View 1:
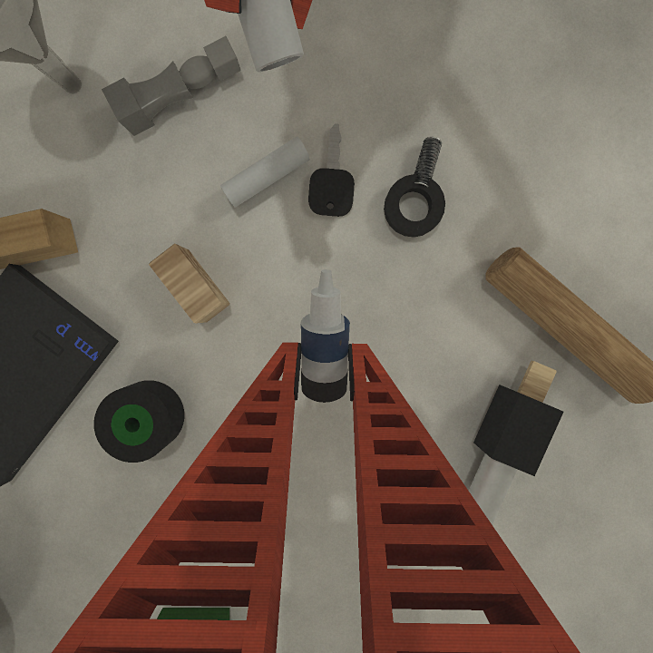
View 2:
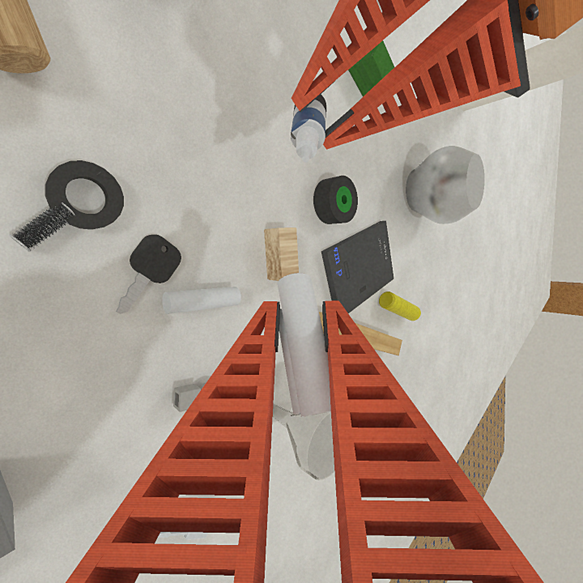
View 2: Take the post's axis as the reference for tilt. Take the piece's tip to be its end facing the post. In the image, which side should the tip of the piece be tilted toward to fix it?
Right
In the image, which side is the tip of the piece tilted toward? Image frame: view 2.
Left
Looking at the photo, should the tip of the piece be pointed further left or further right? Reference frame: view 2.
It should be pointed further right.
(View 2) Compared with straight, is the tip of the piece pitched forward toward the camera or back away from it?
The tip is pitched forward toward the camera.
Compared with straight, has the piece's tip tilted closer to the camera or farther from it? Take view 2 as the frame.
Closer to the camera.
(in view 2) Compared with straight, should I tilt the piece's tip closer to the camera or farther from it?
Farther from the camera.
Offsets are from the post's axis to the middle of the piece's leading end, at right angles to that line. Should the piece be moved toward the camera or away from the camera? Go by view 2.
toward the camera
